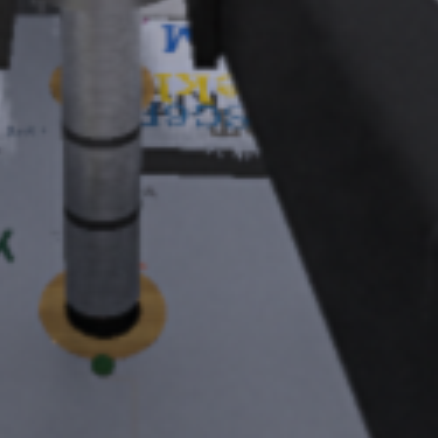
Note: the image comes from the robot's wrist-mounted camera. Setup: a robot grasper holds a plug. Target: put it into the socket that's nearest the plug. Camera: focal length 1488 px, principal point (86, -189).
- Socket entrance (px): (102, 309)
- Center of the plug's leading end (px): (102, 301)
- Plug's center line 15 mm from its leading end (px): (101, 144)
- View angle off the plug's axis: 53.0°
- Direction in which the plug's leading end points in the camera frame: [0.01, 0.95, 0.32]
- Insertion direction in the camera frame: [-0.03, 0.88, 0.48]
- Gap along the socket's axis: 3.6 mm
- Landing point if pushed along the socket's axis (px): (100, 332)
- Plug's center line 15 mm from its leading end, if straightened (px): (109, 164)
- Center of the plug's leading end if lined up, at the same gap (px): (104, 278)

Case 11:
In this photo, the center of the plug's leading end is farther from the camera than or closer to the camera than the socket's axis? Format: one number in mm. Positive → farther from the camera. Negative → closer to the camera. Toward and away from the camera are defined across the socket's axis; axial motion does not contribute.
-2.5

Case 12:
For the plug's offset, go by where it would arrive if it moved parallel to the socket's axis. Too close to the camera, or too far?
Too close.

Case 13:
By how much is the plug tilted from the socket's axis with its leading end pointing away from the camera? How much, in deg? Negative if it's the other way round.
-9.7
